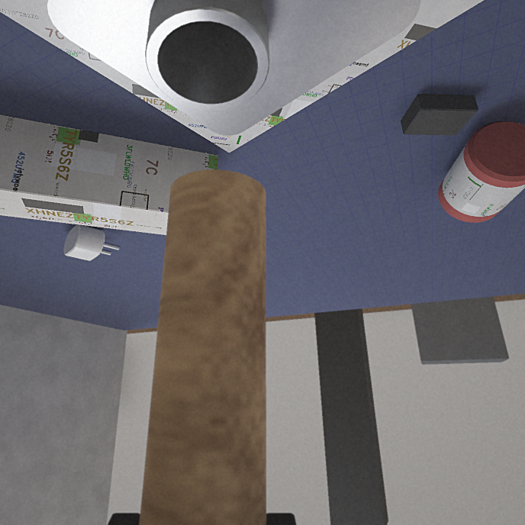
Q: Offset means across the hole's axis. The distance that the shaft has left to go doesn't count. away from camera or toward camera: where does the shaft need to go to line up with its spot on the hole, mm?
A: toward camera, 3.2 mm

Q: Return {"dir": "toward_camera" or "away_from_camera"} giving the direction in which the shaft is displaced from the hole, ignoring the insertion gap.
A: {"dir": "away_from_camera"}

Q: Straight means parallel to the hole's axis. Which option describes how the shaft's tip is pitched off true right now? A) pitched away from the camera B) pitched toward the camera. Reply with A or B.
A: B

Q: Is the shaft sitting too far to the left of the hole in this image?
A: No

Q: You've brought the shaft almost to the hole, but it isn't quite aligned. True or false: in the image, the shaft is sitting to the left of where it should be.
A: False

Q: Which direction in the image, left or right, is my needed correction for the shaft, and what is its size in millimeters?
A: Left, 3.7 mm
